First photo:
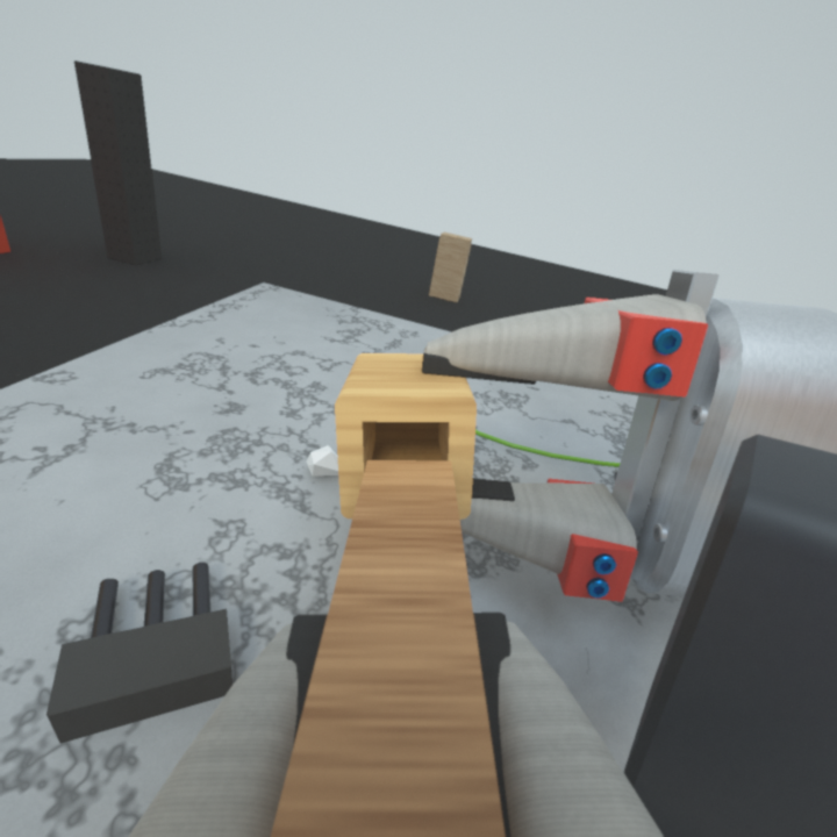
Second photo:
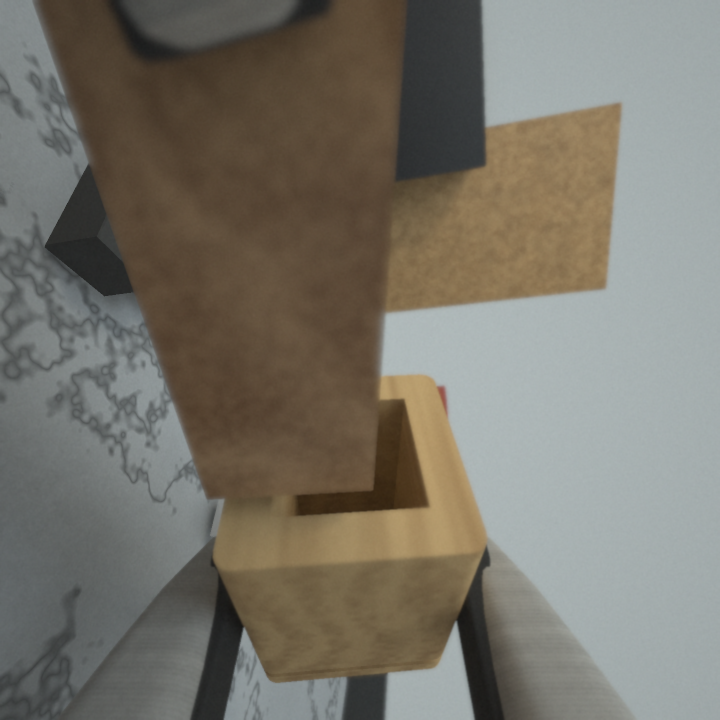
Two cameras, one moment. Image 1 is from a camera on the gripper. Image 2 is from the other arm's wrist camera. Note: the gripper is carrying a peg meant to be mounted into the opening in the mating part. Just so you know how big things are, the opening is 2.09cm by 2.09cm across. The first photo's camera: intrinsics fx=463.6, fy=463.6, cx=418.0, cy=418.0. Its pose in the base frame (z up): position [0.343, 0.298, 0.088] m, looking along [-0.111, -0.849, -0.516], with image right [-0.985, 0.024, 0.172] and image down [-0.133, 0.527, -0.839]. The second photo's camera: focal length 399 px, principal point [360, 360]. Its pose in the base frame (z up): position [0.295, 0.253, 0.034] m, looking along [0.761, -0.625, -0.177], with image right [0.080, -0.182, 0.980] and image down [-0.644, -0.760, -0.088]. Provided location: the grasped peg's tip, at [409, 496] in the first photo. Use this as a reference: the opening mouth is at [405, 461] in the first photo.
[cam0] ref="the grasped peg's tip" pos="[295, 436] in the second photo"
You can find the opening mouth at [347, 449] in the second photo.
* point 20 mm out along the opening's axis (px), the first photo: [404, 504]
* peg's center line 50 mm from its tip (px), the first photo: [401, 671]
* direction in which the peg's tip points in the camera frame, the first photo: [0.01, -0.34, 0.94]
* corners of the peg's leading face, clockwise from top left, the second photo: [239, 395], [355, 391], [366, 489], [214, 497]
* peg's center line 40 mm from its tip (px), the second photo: [258, 98]
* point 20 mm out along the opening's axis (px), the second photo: [344, 341]
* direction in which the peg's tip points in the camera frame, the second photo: [-0.02, 0.80, 0.60]
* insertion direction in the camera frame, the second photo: [-0.01, 0.79, 0.61]
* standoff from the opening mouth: 4.5 mm
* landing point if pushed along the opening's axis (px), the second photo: [298, 457]
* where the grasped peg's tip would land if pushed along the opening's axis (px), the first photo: [409, 487]

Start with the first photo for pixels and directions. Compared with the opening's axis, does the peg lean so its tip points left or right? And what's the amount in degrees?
right, 1 degree

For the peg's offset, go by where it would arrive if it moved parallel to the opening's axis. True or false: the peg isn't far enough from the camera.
False

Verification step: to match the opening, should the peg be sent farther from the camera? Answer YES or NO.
NO

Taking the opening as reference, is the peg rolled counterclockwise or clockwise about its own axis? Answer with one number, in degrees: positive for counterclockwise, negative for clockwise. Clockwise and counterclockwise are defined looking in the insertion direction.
0

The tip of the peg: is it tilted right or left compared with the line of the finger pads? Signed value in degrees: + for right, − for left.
1

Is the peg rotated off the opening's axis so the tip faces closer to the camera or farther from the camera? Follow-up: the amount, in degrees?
farther, 1 degree

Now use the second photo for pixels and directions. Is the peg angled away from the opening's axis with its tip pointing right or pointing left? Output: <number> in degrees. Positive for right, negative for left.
-1
